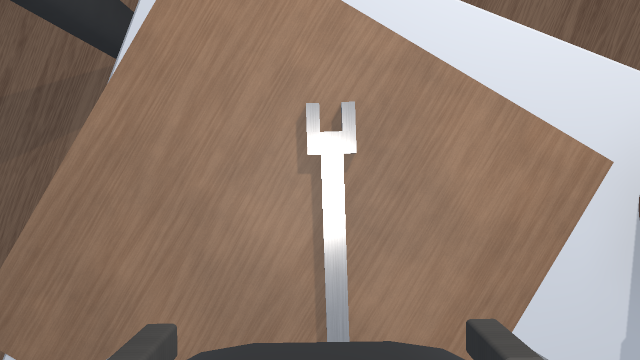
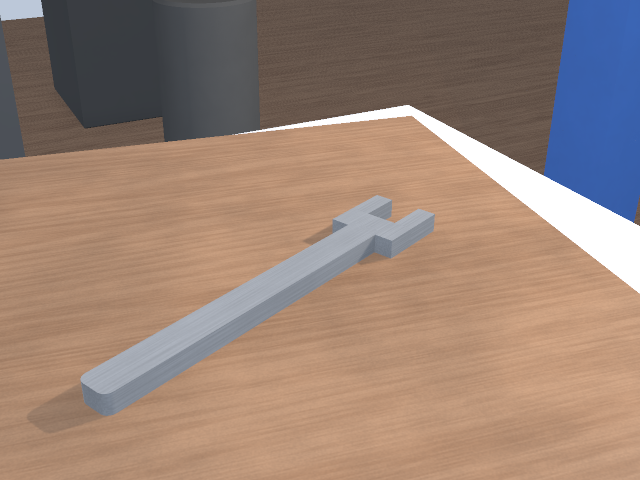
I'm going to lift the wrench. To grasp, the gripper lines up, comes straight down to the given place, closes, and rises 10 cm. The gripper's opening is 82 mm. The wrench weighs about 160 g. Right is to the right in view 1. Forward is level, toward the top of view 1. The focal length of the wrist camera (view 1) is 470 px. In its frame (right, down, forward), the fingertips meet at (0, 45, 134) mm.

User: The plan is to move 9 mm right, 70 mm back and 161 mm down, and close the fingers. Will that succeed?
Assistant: Yes
